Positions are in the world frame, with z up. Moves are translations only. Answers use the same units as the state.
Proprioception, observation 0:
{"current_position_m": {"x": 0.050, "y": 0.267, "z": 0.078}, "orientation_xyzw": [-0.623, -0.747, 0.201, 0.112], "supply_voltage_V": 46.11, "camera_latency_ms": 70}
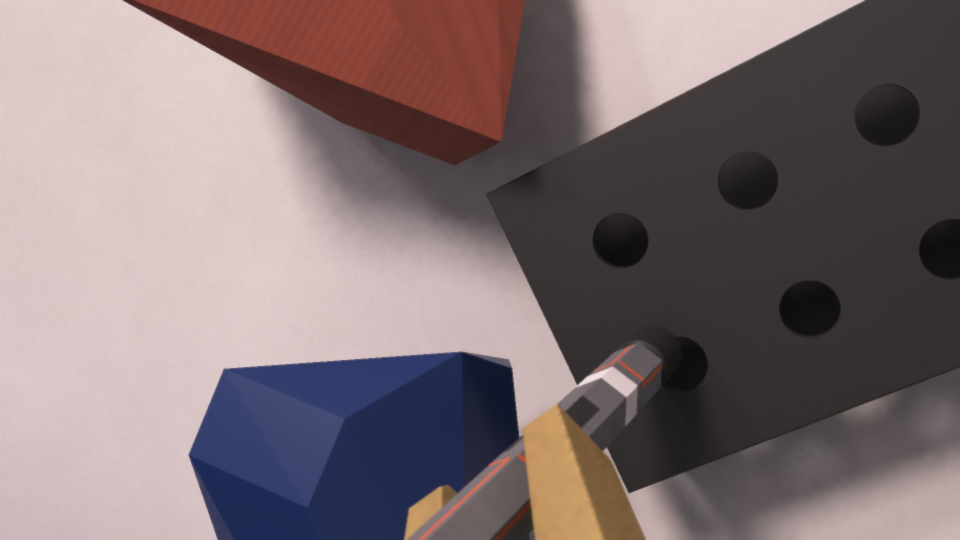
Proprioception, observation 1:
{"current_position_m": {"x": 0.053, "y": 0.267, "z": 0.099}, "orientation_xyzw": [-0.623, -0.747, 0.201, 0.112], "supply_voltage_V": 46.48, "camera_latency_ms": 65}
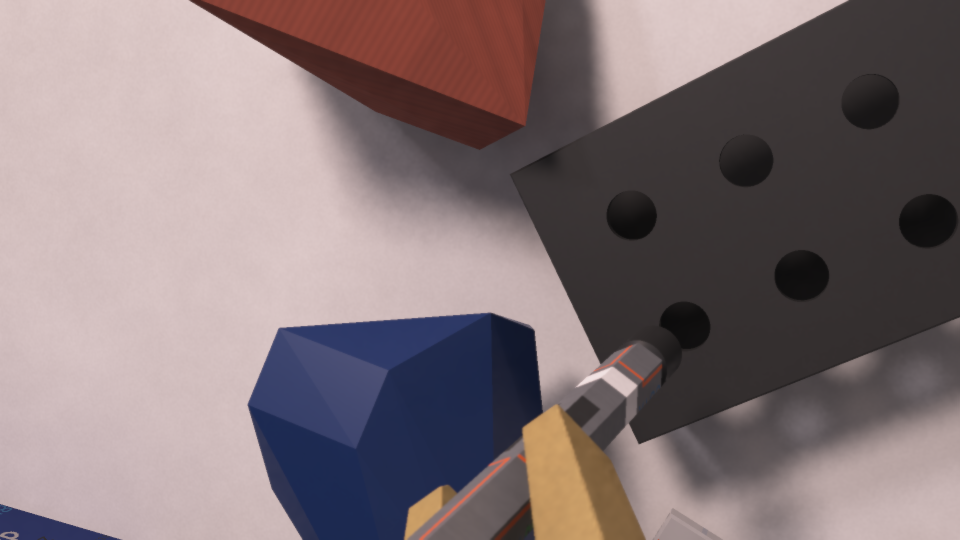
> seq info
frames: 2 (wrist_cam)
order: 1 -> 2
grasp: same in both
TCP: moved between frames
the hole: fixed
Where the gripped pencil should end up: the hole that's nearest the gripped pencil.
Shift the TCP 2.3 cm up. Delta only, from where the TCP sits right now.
{"x": 0.000, "y": 0.000, "z": 0.023}
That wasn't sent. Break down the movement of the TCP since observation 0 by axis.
{"x": 0.003, "y": 0.000, "z": 0.021}
